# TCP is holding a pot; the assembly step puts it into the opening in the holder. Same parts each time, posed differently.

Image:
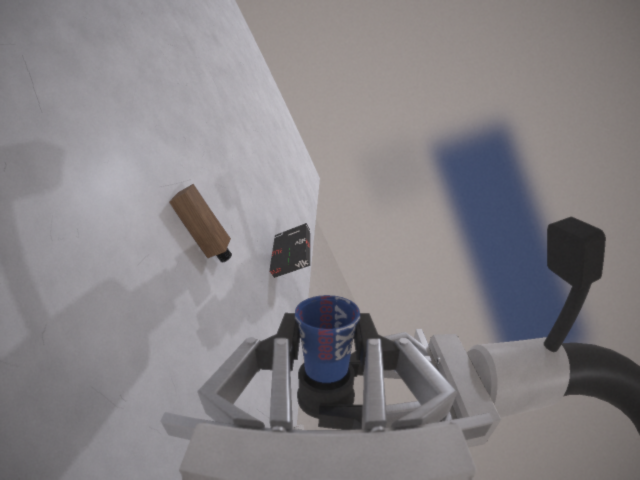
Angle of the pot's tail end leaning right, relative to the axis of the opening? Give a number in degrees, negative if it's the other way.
0

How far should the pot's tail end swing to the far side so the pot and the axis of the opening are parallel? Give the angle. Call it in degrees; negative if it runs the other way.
0
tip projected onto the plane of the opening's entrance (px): (326, 373)

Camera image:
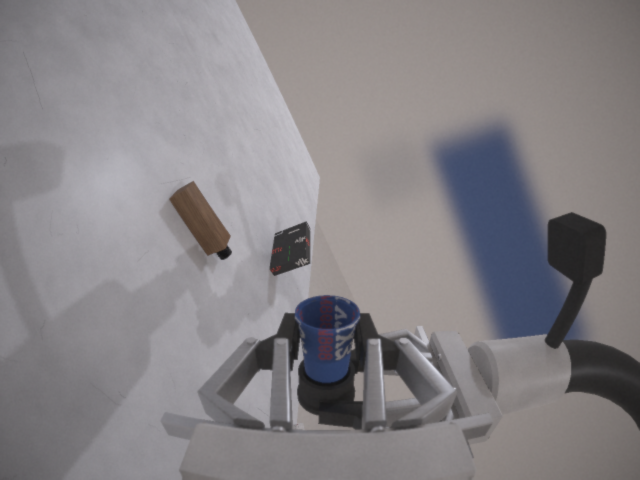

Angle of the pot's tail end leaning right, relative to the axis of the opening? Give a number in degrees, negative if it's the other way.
0

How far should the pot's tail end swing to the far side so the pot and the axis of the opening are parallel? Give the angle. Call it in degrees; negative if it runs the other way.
0
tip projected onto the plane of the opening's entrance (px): (326, 369)

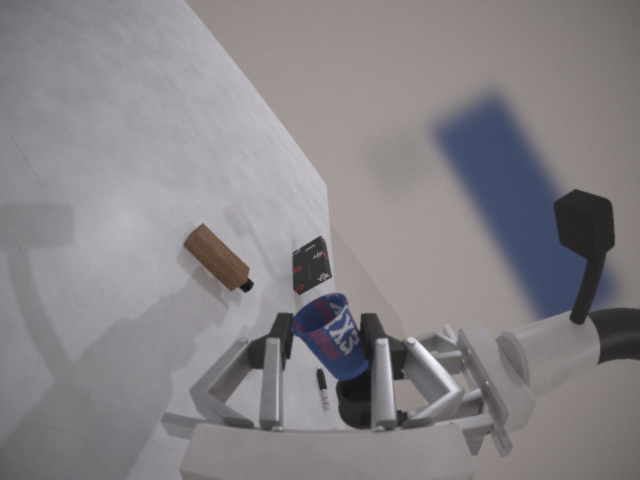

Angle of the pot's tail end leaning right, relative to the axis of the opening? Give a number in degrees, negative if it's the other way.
-17

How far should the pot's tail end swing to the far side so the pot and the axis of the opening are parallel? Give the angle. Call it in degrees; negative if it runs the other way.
-2
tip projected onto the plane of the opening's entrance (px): (355, 386)

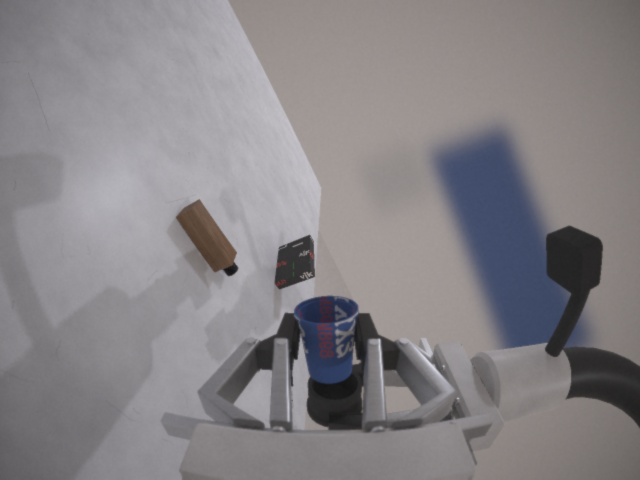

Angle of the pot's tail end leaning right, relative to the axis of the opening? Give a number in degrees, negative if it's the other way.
-3

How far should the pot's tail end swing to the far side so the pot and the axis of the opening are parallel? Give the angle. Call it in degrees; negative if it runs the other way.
-4
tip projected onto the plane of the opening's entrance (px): (330, 387)

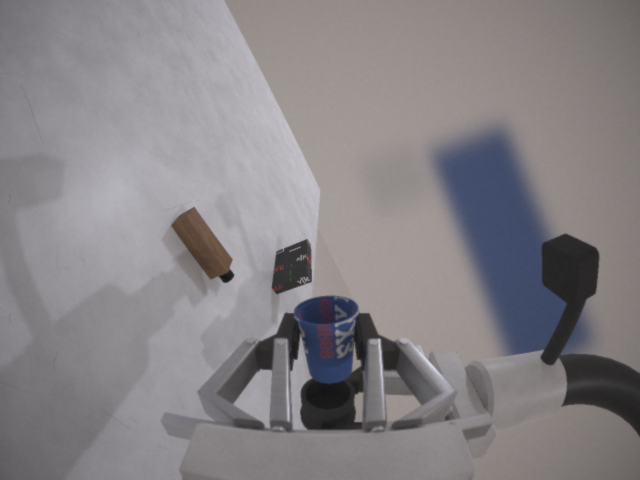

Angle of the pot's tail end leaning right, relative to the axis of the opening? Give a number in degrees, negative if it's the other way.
-3

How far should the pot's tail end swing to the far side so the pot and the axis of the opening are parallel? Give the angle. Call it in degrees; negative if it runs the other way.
-3
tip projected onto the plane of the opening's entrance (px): (330, 393)
